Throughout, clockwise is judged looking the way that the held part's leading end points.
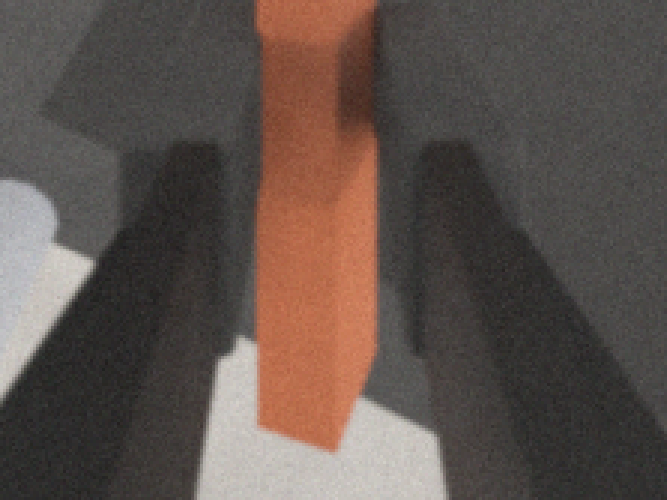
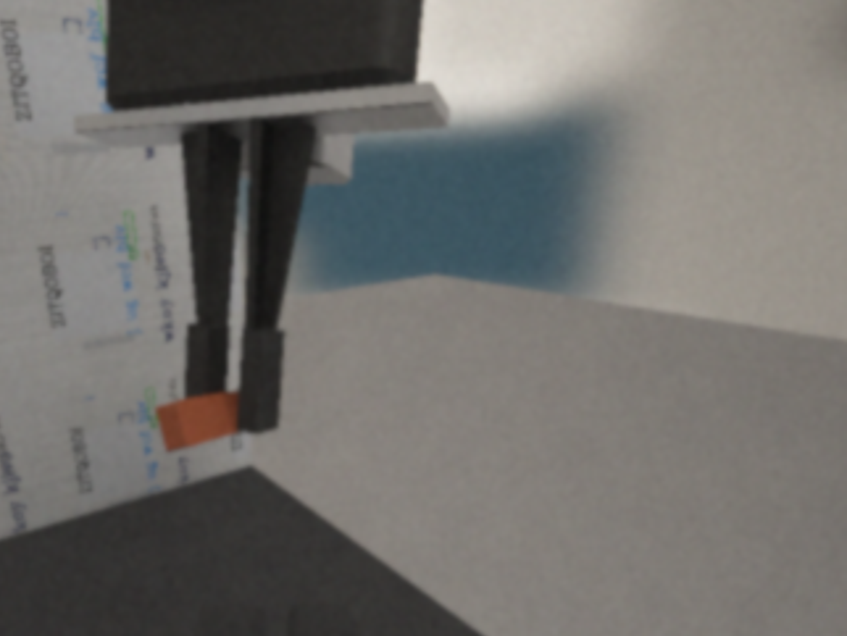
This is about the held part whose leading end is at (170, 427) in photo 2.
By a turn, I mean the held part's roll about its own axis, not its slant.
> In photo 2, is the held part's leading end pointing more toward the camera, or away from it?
toward
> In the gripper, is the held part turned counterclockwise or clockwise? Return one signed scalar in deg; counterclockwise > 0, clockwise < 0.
-20
